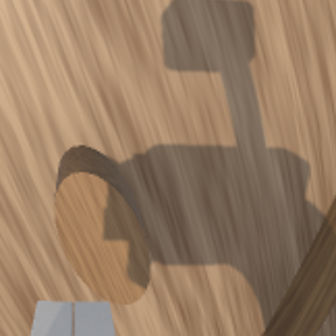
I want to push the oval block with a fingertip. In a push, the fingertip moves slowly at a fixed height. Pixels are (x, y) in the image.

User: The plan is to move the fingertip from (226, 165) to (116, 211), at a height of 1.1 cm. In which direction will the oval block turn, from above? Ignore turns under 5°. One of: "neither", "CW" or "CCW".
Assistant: neither

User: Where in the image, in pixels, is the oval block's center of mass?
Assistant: (102, 225)

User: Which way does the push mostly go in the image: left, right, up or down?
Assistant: left
